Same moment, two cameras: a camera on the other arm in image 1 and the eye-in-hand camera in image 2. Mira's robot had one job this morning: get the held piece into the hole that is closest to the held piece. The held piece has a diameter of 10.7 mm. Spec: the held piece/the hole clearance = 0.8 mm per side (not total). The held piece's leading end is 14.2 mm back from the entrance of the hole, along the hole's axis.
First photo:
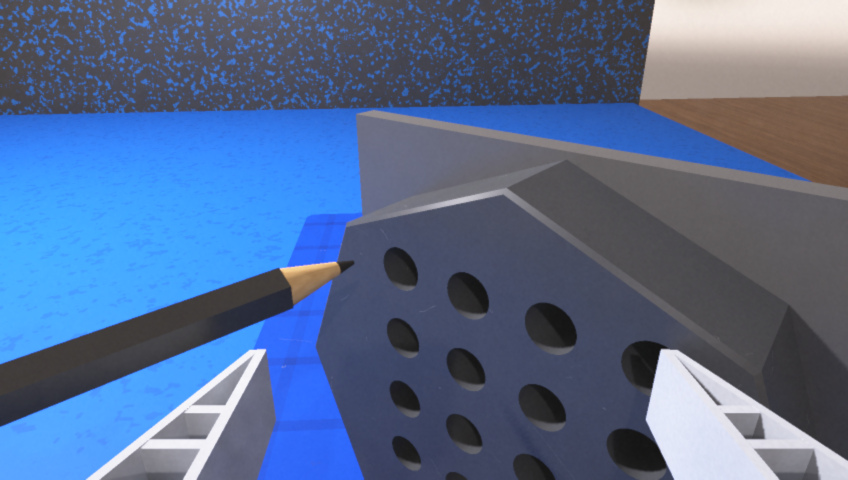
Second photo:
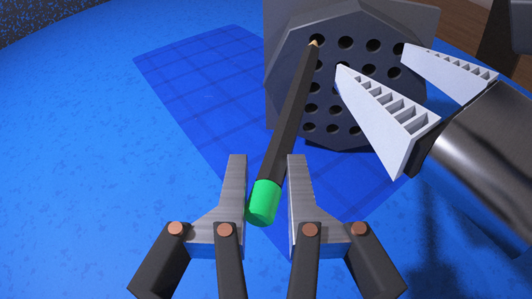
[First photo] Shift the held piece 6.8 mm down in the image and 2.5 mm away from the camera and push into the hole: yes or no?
No. Tilt the held piece's tail end 5° down in the image and 6° towards the camera, pivoting on its leading end. Then make that move, and slide it straight in.
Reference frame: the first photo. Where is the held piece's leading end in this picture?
(353, 262)
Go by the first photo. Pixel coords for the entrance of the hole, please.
(400, 269)
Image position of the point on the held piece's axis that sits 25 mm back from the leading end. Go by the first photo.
(255, 299)
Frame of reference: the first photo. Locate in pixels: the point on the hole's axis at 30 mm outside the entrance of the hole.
(308, 318)
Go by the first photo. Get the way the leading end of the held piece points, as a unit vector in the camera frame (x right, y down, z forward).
[0.74, -0.28, 0.60]
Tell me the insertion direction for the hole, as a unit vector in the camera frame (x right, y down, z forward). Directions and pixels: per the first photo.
[0.65, -0.32, 0.69]
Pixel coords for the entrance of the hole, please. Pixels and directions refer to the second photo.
(317, 40)
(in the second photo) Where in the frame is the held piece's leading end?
(315, 39)
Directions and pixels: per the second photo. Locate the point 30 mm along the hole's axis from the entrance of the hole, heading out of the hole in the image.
(318, 59)
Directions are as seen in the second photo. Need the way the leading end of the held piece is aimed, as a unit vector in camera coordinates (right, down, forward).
[0.26, -0.69, 0.68]
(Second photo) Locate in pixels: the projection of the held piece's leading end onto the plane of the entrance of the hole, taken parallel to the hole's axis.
(315, 31)
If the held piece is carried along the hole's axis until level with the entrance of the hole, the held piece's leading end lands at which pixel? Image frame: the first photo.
(394, 242)
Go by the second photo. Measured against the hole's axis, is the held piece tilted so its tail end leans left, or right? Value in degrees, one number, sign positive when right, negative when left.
-8
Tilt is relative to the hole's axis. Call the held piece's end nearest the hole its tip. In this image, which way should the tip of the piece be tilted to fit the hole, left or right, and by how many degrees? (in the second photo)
Left, 8 degrees
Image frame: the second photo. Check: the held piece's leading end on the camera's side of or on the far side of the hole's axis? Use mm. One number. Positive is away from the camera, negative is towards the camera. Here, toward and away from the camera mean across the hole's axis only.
-7.2
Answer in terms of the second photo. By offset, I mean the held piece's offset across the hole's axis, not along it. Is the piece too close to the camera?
Yes.
